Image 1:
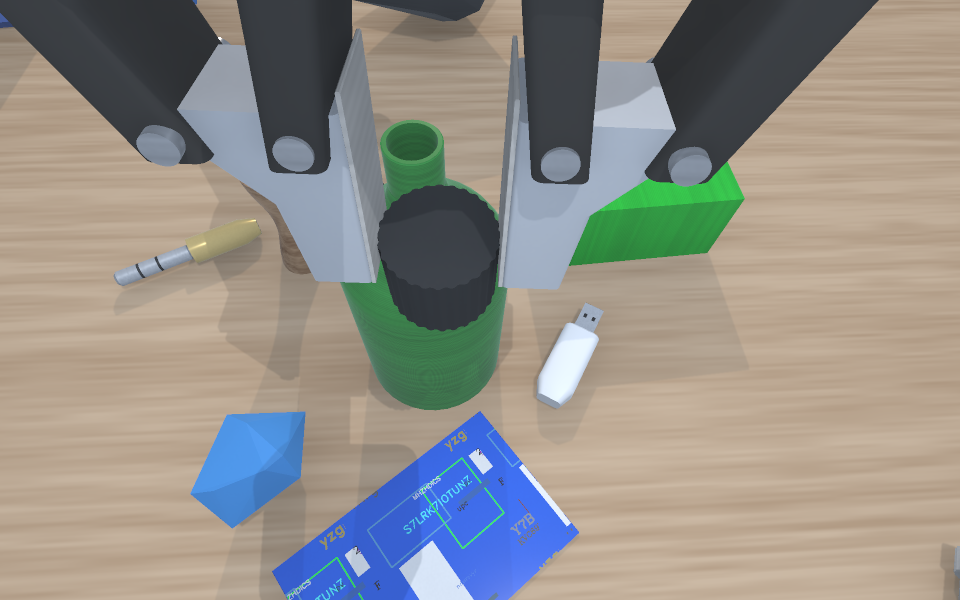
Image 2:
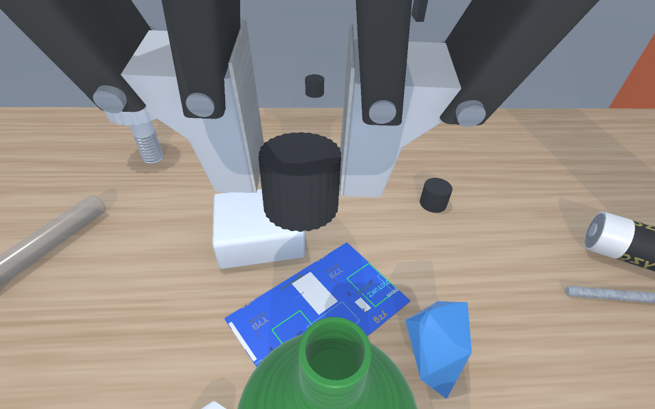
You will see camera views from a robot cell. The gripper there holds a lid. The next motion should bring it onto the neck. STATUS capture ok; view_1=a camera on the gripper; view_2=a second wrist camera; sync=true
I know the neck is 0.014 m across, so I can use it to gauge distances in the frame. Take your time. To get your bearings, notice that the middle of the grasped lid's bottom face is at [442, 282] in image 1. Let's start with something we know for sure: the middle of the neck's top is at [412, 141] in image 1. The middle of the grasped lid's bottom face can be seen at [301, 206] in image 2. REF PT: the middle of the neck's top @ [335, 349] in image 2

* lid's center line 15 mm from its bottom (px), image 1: [439, 238]
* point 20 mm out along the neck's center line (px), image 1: [403, 61]
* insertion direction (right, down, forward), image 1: [-0.03, 0.49, 0.87]
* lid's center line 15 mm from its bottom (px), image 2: [300, 157]
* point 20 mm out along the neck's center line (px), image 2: [341, 290]
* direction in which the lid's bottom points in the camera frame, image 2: [-0.04, 0.77, 0.64]
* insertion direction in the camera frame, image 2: [-0.04, 0.72, 0.69]
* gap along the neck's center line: 2.0 mm
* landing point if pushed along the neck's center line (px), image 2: [301, 211]
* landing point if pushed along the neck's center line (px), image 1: [443, 288]
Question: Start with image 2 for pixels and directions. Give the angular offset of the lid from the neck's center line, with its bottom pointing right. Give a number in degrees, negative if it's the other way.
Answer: 0
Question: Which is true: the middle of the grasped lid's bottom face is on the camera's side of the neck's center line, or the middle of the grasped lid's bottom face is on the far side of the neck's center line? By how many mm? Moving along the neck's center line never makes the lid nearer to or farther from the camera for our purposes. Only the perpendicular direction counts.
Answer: far side, 37.4 mm
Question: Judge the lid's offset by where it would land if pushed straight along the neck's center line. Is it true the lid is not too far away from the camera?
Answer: No
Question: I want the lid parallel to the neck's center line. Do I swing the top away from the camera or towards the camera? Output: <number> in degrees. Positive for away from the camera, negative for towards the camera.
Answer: -4
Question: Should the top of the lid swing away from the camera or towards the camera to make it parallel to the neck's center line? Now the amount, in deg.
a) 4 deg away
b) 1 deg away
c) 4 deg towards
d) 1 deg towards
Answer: c
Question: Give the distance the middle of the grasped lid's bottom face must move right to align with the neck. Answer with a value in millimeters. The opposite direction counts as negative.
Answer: 8.0
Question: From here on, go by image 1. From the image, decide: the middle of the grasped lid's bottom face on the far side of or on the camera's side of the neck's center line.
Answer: camera's side
